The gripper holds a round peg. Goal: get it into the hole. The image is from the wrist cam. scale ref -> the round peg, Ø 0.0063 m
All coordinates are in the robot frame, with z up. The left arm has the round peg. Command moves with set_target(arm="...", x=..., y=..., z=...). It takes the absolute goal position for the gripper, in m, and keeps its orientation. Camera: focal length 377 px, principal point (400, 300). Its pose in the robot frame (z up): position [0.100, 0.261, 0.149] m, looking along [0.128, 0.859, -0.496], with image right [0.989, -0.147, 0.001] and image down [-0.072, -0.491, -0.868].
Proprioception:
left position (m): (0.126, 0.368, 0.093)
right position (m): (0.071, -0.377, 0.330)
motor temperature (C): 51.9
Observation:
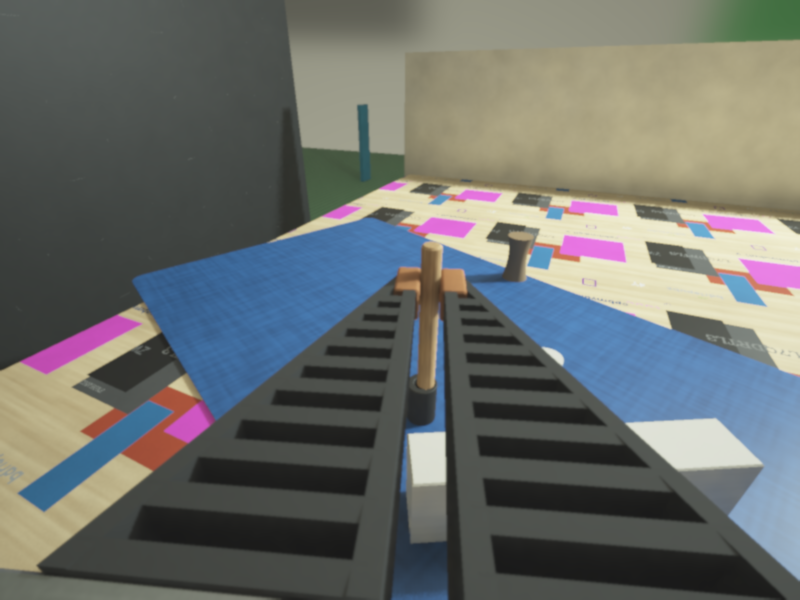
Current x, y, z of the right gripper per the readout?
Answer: (0.071, -0.377, 0.330)
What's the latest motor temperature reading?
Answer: 51.9 C
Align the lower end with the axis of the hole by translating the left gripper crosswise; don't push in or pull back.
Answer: set_target(arm="left", x=0.133, y=0.403, z=0.093)
